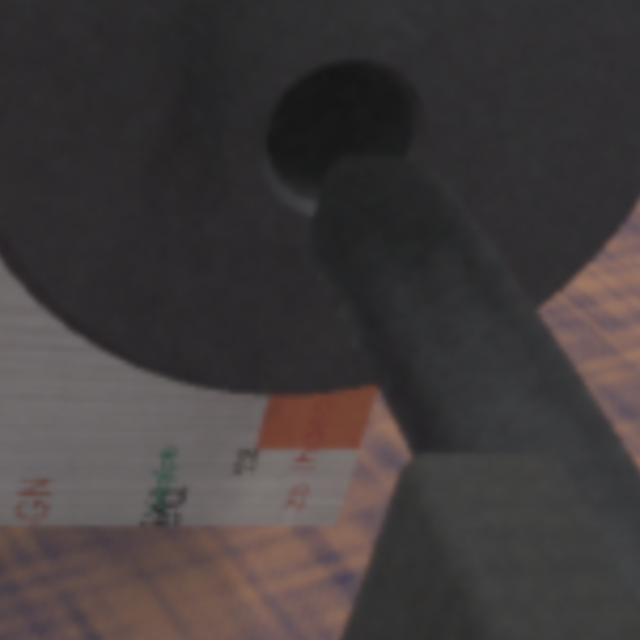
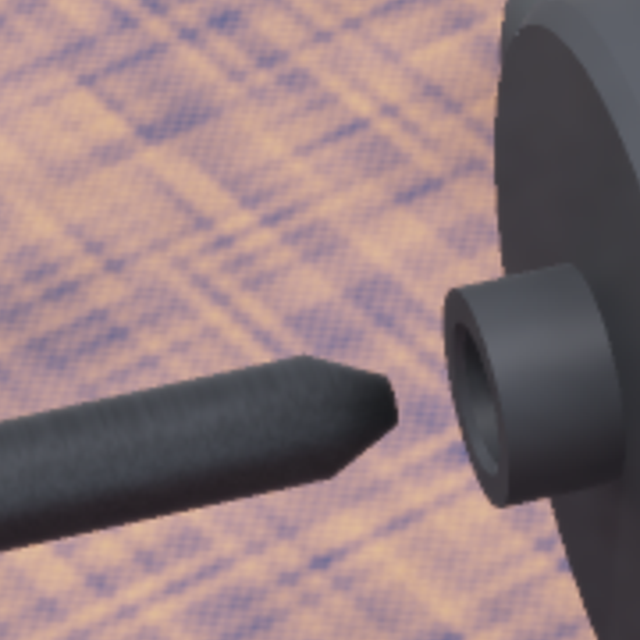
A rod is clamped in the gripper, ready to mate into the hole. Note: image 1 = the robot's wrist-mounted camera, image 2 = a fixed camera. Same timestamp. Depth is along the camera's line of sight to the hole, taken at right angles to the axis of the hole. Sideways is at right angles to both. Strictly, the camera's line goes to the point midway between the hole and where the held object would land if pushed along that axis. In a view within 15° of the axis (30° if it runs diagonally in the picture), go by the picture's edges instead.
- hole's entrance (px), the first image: (344, 140)
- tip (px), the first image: (353, 182)
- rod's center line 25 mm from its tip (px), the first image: (482, 393)
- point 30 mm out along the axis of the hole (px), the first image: (495, 376)
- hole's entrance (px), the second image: (475, 398)
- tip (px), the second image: (390, 400)
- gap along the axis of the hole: 7 mm
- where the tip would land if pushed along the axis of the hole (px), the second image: (469, 383)
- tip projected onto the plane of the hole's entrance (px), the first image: (323, 136)

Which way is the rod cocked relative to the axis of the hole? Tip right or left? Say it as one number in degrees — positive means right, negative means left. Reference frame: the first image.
0

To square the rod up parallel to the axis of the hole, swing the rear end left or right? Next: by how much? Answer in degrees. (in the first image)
0°

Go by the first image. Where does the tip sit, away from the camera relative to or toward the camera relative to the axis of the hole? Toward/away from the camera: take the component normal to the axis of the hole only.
toward

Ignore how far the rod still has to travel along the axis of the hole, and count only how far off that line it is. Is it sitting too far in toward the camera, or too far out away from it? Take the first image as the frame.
Too far in toward the camera

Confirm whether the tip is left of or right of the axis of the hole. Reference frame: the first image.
left
